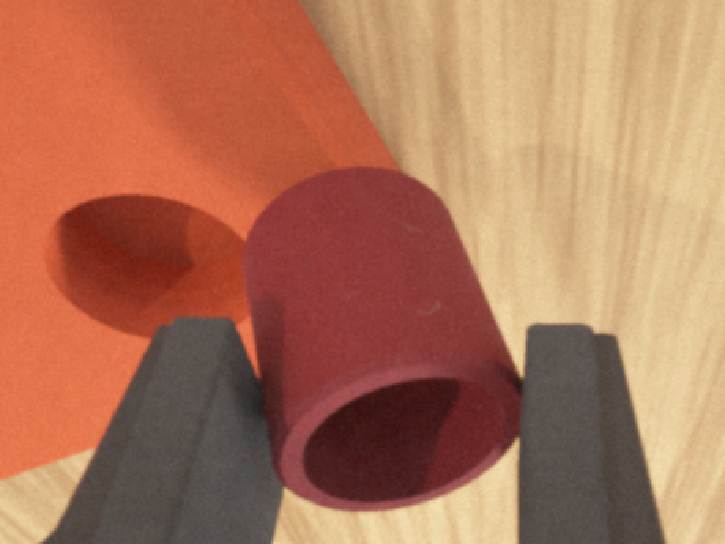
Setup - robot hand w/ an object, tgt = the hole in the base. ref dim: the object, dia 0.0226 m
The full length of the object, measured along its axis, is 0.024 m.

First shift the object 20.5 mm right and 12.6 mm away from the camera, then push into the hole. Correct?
Not yet. That move goes the wrong way. Tilt the object's tail end 10° left and 5° away from the camera, pivoting on its leading end. Shift the object 20.5 mm left and 12.6 mm away from the camera. Then slide it straight in.
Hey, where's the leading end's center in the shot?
[352, 258]
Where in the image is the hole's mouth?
[157, 275]
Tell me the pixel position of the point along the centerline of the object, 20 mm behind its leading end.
[394, 405]
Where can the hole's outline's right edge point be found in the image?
[262, 289]
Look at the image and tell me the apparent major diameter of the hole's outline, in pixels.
222 px
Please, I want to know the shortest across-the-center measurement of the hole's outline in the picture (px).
141 px
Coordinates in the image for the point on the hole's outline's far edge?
[158, 340]
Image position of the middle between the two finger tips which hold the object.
[392, 397]
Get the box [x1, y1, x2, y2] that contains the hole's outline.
[44, 194, 262, 340]
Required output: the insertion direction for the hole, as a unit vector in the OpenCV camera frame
[-0.08, -0.79, 0.61]
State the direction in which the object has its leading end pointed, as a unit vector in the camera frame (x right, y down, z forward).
[-0.26, -0.75, 0.61]
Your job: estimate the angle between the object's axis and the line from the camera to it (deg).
42°
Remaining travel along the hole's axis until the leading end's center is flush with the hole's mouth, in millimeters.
5.8 mm
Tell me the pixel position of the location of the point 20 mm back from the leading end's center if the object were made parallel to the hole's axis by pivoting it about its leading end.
[353, 415]
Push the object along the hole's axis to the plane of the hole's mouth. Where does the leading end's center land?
[352, 220]
